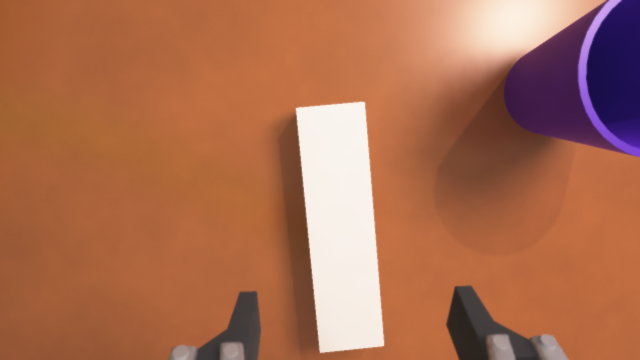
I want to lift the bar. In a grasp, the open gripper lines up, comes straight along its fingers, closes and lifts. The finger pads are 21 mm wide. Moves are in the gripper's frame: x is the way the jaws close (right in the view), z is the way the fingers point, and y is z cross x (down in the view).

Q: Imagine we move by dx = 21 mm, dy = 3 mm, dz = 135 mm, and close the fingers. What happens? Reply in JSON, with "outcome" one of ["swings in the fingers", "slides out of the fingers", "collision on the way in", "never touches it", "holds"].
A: {"outcome": "collision on the way in"}

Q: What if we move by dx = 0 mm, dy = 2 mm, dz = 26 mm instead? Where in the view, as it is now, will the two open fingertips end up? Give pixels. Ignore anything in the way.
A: (264, 266) and (431, 262)

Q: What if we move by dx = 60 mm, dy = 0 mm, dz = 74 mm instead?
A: (385, 198) and (518, 195)

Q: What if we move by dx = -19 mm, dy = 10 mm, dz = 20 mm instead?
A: (221, 292) and (389, 287)

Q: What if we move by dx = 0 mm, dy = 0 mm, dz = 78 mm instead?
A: (272, 196) and (406, 193)

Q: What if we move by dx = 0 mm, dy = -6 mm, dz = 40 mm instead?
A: (266, 231) and (426, 228)

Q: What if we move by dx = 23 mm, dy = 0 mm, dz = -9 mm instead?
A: (321, 329) and (520, 323)

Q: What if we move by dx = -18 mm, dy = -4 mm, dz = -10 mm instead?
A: (204, 328) and (410, 322)
